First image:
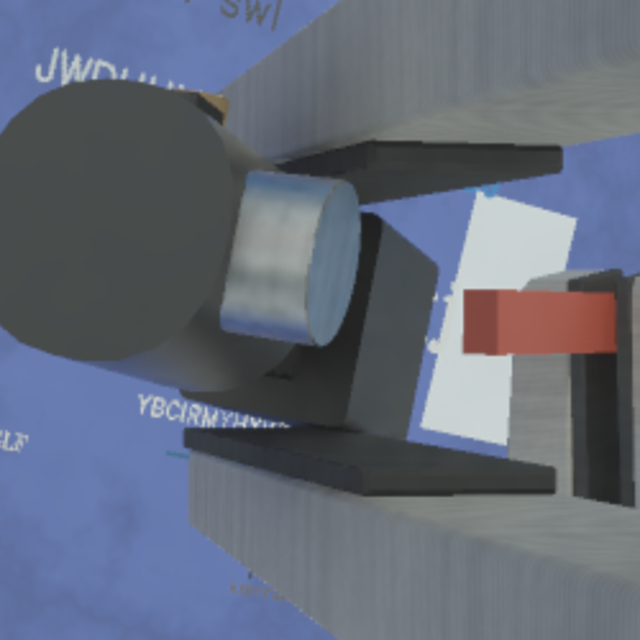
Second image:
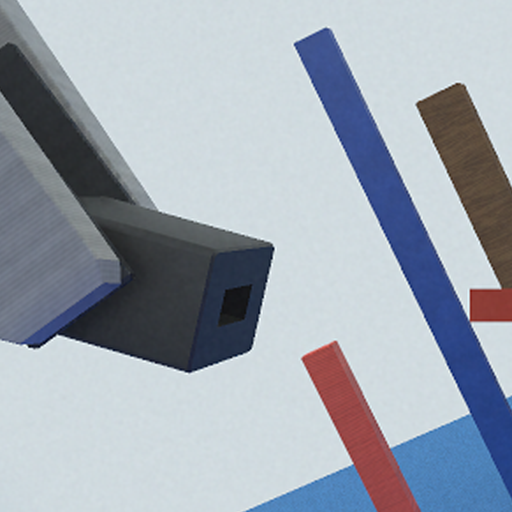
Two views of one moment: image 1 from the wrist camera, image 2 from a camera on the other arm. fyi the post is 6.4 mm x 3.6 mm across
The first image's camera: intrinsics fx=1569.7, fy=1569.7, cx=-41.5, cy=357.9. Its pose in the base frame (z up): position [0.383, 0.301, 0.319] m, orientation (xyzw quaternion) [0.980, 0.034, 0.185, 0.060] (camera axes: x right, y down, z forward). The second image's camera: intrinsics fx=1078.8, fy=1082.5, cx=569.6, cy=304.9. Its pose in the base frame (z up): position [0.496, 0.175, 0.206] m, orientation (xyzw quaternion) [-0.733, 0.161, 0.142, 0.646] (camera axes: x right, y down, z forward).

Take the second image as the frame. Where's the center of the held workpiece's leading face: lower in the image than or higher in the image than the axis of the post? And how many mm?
0.0 mm

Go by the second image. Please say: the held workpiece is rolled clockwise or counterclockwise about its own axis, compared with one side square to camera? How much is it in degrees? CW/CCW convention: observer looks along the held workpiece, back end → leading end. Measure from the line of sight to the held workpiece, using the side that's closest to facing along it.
12.3° clockwise

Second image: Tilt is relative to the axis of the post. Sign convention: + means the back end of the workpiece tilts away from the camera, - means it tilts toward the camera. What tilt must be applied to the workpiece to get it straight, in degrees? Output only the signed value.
-8.0

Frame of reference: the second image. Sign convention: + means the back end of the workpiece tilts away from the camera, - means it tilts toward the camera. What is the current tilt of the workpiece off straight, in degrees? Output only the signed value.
+8.0

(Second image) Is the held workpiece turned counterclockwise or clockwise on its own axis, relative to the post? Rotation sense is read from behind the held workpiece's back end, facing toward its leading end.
clockwise

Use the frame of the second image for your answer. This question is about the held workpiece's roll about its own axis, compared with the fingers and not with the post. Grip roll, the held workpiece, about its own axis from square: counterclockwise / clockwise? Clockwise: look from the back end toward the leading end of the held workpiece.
clockwise

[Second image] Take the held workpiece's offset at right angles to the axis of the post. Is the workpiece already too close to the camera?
Yes

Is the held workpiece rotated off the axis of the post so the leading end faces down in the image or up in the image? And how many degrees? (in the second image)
15.4° down

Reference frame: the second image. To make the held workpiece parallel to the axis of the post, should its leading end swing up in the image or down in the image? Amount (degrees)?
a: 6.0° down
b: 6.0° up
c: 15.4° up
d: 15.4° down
c
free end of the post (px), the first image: (480, 322)
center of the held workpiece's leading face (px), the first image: (348, 342)
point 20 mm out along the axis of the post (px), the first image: (377, 321)
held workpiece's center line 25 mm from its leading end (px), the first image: (260, 299)
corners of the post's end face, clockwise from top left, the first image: (463, 289), (498, 289), (497, 355), (462, 354)
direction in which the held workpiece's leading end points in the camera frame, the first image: [0.47, 0.11, 0.88]
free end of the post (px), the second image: (470, 305)
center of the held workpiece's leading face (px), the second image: (235, 305)
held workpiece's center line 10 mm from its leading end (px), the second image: (148, 280)
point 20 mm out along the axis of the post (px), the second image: (286, 305)
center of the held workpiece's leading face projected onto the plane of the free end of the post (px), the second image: (470, 305)
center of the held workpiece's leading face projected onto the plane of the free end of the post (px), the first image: (480, 340)
